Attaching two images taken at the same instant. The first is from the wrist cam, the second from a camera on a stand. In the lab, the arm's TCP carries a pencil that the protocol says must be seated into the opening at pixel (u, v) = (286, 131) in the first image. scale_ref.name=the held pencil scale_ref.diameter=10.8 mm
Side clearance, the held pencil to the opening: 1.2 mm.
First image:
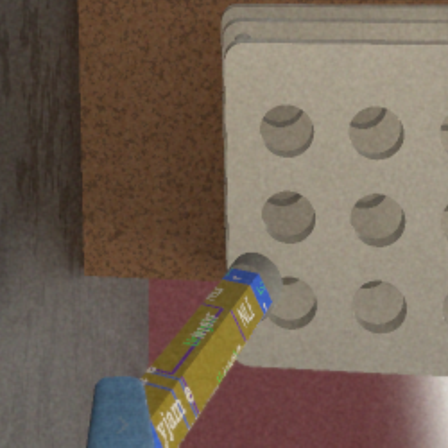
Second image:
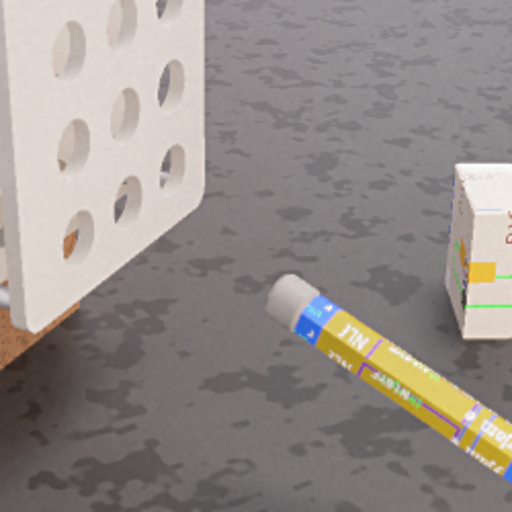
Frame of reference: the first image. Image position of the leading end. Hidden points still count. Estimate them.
[257, 278]
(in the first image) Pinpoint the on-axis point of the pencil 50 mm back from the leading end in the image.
[167, 401]
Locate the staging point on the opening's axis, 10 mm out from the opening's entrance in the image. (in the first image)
[290, 147]
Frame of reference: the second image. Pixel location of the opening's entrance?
[78, 238]
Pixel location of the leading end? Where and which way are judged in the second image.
[276, 292]
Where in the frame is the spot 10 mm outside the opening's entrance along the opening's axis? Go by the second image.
[117, 247]
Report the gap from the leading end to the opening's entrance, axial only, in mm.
41.7 mm
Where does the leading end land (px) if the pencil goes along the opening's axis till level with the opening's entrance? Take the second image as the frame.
[114, 252]
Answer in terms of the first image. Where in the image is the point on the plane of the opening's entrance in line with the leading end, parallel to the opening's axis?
[247, 188]
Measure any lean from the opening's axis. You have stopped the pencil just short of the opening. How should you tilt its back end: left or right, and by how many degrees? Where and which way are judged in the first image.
Right, 18.0°
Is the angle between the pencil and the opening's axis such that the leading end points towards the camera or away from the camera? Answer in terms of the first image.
Away
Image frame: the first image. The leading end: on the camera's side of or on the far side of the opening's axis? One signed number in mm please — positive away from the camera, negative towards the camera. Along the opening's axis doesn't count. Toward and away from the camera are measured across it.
12.8
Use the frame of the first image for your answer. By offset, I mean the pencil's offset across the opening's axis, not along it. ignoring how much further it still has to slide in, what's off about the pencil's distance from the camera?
it's too far
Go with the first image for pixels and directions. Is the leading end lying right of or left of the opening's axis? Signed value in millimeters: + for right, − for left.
-12.1
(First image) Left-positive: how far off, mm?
12.1 mm
